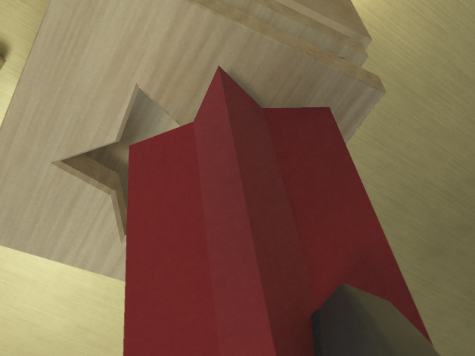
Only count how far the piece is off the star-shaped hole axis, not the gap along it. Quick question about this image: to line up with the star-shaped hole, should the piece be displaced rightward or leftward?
It should be displaced leftward.
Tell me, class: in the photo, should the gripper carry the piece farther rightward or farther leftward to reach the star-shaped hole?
It should carry it farther leftward.
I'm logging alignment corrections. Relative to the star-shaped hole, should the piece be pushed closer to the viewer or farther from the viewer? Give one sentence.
It should be pushed farther from the viewer.
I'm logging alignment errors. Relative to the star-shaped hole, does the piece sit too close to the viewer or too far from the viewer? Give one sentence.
It sits too close to the viewer.
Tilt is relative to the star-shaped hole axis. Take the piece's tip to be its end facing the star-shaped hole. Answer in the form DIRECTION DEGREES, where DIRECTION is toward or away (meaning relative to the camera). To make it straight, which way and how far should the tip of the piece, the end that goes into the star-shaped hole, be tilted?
away 3.4
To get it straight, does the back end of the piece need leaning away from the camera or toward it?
Toward the camera
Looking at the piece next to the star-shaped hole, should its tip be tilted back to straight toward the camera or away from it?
Its tip should be tilted back away from the camera.
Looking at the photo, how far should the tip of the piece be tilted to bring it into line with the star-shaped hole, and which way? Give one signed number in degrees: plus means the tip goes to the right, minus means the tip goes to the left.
5.1°
